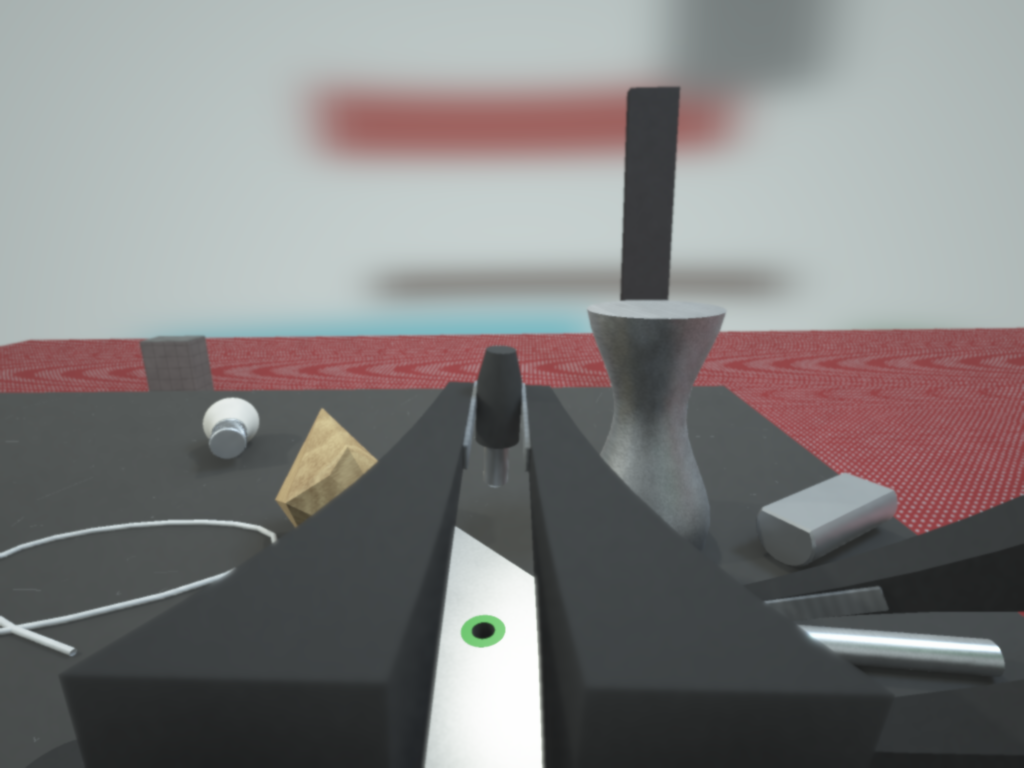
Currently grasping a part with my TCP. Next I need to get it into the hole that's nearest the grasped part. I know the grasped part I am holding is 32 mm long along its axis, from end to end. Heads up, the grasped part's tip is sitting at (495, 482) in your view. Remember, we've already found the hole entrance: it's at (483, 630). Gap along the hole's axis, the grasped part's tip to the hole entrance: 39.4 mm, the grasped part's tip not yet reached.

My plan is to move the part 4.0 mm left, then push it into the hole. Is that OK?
Not yet. Swing the part's rear end 4° left and 4° to the far side, pivoting on its lower end. Then make that move, and guide it straight in.
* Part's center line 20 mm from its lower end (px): (498, 401)
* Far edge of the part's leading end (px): (495, 478)
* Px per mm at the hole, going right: 4.1
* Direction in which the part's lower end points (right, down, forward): [-0.05, 0.95, 0.31]
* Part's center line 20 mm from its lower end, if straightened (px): (493, 398)
